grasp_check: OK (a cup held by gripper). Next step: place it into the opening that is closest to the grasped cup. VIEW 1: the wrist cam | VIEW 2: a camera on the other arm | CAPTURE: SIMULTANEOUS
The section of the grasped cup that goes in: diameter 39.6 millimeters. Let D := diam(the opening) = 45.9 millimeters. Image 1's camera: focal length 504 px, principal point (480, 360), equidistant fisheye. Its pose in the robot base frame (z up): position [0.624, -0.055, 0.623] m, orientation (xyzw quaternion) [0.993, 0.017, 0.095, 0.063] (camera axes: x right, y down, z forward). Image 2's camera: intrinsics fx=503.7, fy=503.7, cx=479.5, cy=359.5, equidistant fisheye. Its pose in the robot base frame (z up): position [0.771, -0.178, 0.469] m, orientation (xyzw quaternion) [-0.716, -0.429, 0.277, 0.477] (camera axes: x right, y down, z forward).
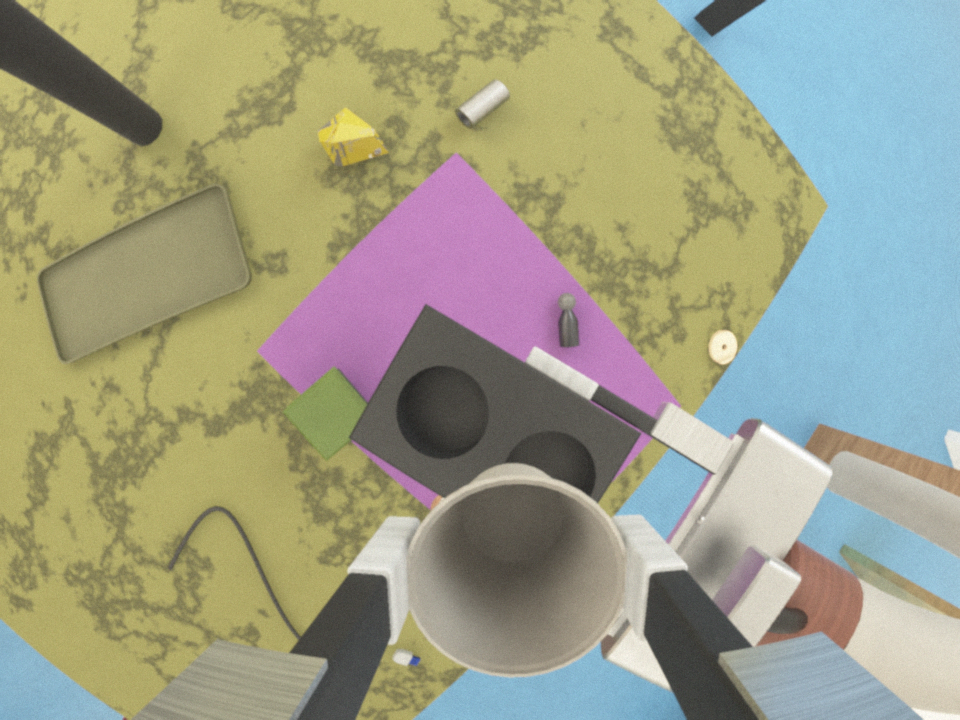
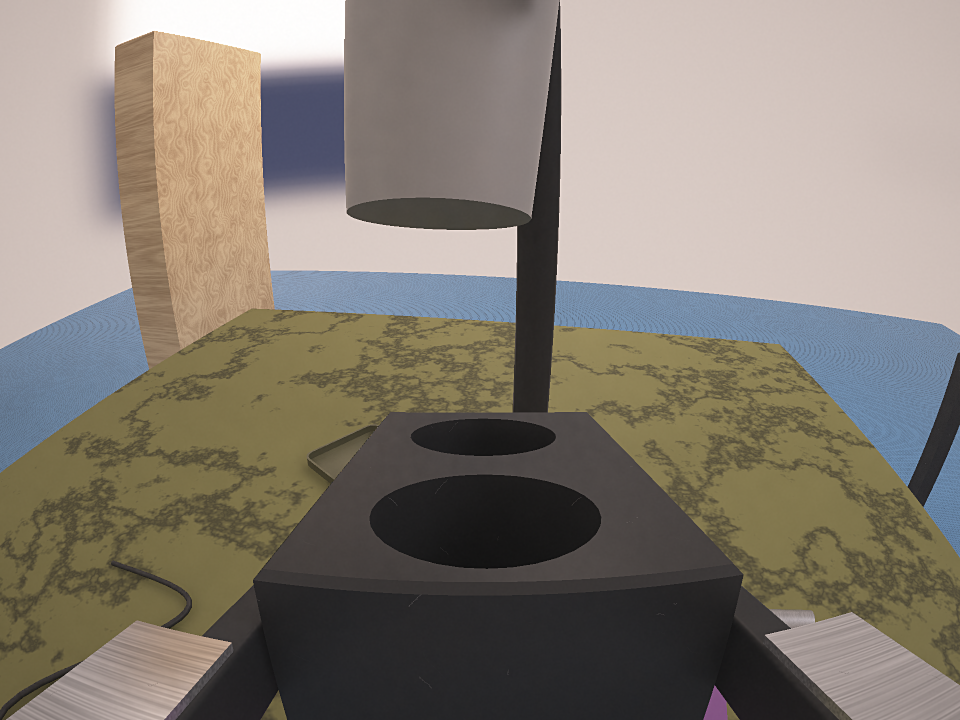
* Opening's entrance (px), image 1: (549, 477)
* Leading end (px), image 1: (512, 515)
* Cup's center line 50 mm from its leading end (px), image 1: (515, 561)
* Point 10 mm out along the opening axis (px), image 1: (550, 481)
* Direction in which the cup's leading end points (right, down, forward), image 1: [0.05, 0.04, 1.00]
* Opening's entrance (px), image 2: (485, 511)
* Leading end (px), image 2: (438, 216)
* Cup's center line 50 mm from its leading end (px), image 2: (450, 17)
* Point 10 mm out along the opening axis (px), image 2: (485, 464)
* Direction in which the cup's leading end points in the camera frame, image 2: [-0.04, 0.99, 0.11]
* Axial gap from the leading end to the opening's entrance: 59.9 mm
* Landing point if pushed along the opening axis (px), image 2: (440, 486)
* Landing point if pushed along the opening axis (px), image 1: (513, 479)
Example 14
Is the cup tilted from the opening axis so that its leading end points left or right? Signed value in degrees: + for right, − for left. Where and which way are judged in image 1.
-1
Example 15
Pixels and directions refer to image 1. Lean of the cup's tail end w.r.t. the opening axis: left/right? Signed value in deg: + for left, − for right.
-1
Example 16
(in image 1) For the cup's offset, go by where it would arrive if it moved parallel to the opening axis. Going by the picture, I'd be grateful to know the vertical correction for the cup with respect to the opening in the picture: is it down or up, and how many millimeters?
Up, 1.1 mm
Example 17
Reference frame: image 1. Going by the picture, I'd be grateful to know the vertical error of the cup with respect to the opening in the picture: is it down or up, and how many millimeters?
Down, 1.1 mm
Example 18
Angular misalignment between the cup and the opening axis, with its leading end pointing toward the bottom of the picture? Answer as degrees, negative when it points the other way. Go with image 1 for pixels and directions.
+2
